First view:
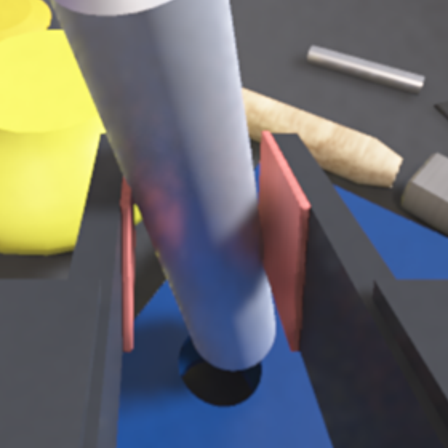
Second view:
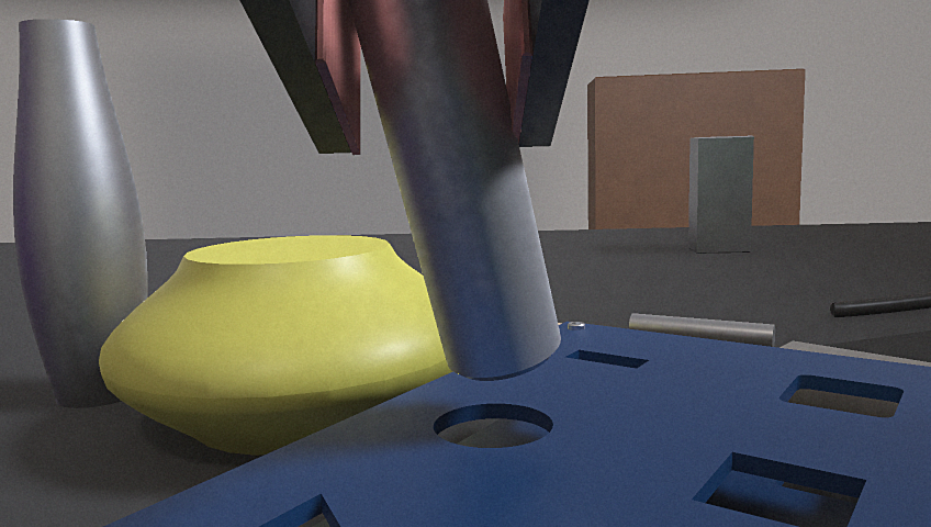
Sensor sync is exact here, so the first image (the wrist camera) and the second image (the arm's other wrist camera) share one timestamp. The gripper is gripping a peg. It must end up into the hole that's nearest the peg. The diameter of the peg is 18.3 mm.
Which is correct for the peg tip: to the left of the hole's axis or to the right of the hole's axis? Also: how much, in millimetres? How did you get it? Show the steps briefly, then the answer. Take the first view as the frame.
Lower end at [232, 327], hole at [220, 363]
Gap along the axis ≈ 10.1 mm
Pushed straight in, it lands at [229, 351]
Its miss has a component of 7.1 px to the right
Scale that way ≈ 4.54 px/mm
Offset = 7.1 / 4.54 = 1.6 mm
So: Right, 1.6 mm

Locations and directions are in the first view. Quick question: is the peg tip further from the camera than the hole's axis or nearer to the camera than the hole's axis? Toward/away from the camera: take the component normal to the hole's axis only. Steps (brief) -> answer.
The first view: lower end at [232, 327], hole at [220, 363]
The second view: lower end at [505, 355], hole at [493, 424]
Let g be the gap along the axis, d the offset away from the first view's camera, and s the offset to the right in the first view
s ≈ 1.6 mm
In the first view it looks 7.6 mm out along the axis: 0.46 g + 0.89 d - 0.01 s = 7.6
In the second view it looks 10.5 mm out along the axis: 0.93 g + 0.35 d - 0.08 s = 10.5
Solving: g = 10.2 mm, d = 3.3 mm
So: Further

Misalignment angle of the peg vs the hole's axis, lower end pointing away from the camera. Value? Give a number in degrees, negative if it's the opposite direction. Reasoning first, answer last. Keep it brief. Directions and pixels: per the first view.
Lower end at [232, 327]
50 mm back along its center line: [200, 208]
If it were straight, that would be at [257, 166]
The difference has a component of 45.2 px nearer to the camera
At about 4.61 px/mm, that's 45.2 / 4.61 = 9.8 mm
Its rear end leans asin(9.8 / 50) = 11° that way, so its lower end points further from the camera
So: 11
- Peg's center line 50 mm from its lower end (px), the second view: [426, 33]
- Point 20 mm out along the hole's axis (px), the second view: [489, 298]
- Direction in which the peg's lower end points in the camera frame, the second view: [0.23, 0.92, 0.31]
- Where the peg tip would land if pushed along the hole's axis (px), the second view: [506, 417]

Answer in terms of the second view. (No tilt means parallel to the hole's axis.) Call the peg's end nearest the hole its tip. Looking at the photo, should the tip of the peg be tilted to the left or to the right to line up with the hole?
To the left.

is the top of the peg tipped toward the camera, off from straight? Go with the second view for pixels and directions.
yes
